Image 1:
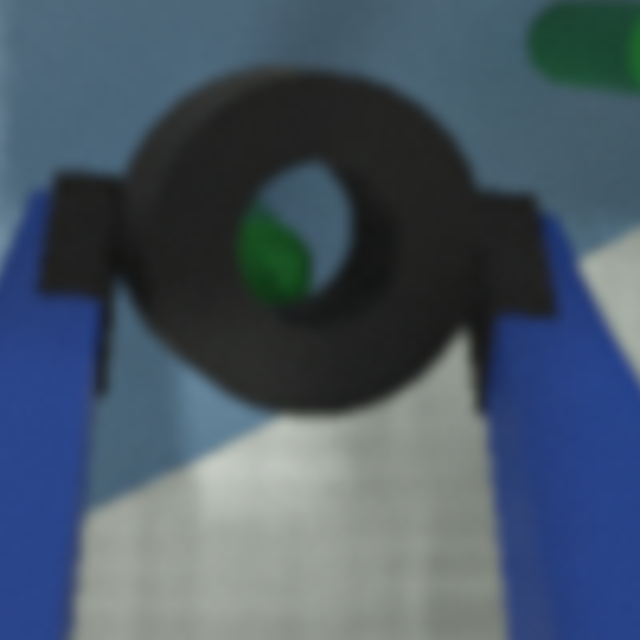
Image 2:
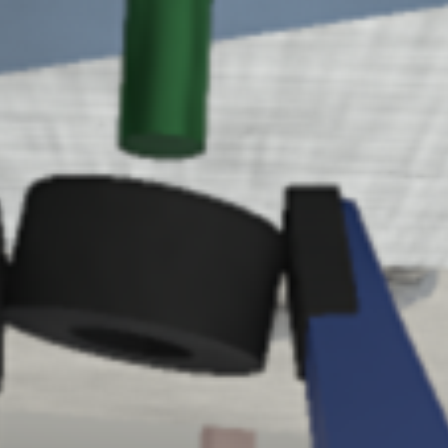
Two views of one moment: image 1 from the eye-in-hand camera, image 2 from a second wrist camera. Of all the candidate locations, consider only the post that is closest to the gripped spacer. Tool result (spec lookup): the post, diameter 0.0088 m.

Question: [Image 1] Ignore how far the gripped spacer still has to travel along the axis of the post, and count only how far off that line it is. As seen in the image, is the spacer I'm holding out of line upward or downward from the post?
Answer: upward
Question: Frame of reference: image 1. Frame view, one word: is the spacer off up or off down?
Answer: up
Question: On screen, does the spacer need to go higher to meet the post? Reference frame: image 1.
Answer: No
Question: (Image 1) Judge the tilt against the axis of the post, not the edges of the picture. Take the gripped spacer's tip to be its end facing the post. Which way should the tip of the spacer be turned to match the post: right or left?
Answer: Right
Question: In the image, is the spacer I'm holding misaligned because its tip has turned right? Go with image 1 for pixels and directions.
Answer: No
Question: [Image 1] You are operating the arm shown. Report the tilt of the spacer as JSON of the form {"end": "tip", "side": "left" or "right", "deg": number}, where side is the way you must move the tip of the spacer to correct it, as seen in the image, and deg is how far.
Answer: {"end": "tip", "side": "right", "deg": 8}
